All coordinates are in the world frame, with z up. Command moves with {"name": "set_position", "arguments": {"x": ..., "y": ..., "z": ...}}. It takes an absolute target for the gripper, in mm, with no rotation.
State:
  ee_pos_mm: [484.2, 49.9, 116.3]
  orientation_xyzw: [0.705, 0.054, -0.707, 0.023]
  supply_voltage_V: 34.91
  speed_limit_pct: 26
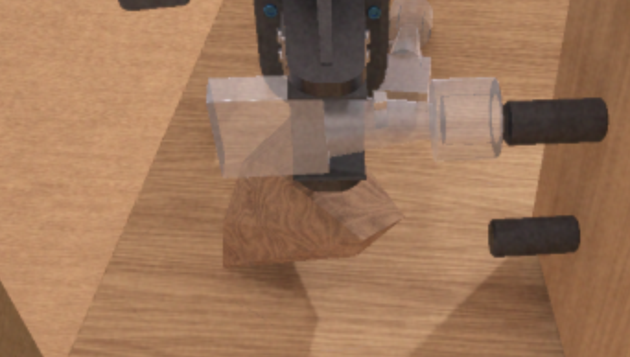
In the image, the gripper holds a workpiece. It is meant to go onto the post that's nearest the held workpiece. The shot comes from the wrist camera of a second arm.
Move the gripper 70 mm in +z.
{"name": "set_position", "arguments": {"x": 484.2, "y": 49.9, "z": 186.3}}
